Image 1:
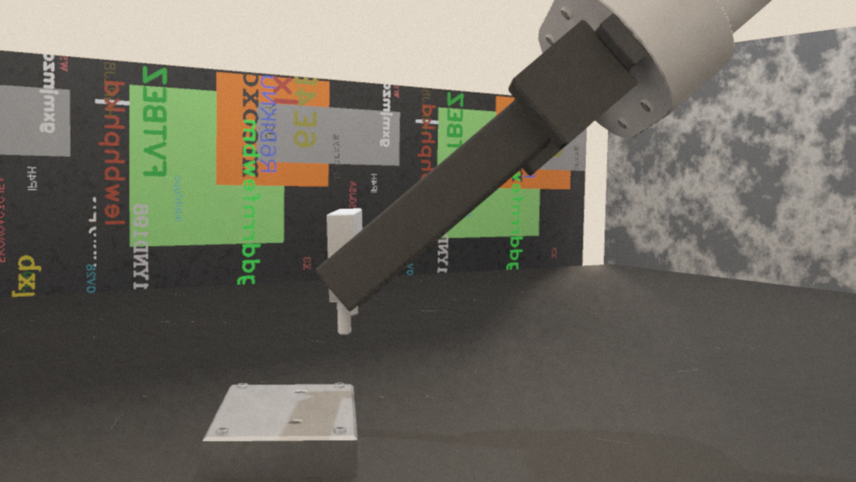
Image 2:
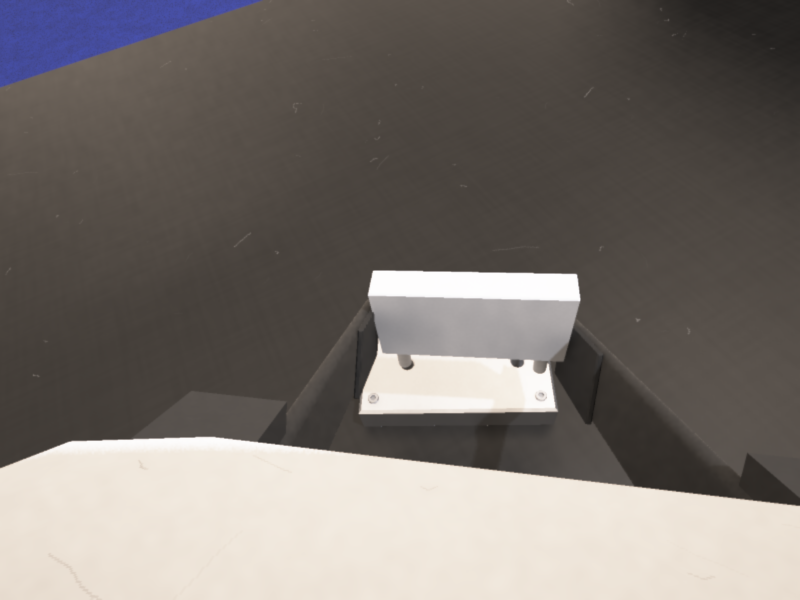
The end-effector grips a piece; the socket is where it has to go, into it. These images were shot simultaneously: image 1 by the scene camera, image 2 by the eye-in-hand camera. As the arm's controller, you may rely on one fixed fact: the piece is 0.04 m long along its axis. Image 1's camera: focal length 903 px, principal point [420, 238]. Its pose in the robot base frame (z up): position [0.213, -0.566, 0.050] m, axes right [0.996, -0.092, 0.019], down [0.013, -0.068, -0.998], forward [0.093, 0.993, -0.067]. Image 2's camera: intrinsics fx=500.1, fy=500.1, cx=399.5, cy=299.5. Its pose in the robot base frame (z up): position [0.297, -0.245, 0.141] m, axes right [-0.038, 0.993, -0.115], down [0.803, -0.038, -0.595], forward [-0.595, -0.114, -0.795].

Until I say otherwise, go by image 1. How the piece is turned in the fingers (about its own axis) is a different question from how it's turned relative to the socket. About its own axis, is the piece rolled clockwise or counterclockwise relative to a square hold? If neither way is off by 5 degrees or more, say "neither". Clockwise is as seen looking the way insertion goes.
neither
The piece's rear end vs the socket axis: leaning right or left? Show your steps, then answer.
Bottom at [348, 323]
30 mm back along its center line: [346, 240]
If it were straight, that would be at [349, 240]
The difference has a component of 3.4 px left
At about 2.8 px/mm, that's 3.4 / 2.8 = 1.2 mm
Its rear end leans asin(1.2 / 30) = 2° that way, so its bottom points right
Final answer: Left
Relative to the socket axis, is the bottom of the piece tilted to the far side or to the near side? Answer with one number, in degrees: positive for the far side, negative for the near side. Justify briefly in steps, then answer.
If it were straight, the piece would be seen about 81° from end-on
It's seen about 81° from end-on
Its rear end leans 81 - 81 = 0°
Final answer: 0
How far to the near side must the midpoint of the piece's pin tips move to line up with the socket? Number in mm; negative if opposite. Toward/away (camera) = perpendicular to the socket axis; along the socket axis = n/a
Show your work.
Image 1: bottom at [348, 323], socket at [297, 405]
Image 2: bottom at [470, 365], socket at [461, 362]
Let g be the gap along the axis, d the offset away from image 1's camera, and s the offset to the right in image 1
s ≈ 17.9 mm
In image 1 it looks 28.8 mm out along the axis: 0.97 g + 0.25 d - 0.01 s = 28.8
In image 2 it looks 2.9 mm across the axis (right is positive): 1.0 d + 0.02 s = 2.9
Solving: g = 29.2 mm, d = 2.5 mm
Final answer: 2.5
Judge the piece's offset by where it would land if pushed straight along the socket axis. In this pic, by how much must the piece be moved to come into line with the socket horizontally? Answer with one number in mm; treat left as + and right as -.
+17.9 mm
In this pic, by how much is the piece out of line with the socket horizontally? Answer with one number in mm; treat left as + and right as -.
-17.9 mm
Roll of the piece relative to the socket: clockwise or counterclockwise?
Clockwise
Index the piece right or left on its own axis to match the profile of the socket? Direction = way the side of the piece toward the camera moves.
Right
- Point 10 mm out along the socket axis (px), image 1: [298, 378]
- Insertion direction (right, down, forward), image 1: [-0.02, 1.00, 0.07]
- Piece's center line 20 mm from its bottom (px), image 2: [470, 329]
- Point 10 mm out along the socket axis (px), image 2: [461, 349]
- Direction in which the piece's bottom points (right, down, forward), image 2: [0.11, 0.63, 0.77]
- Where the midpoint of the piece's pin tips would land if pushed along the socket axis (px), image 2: [470, 404]
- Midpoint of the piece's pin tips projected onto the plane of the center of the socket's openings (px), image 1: [347, 403]
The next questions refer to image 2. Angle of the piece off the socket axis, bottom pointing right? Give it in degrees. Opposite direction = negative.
0
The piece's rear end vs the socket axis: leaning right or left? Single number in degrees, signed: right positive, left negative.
0
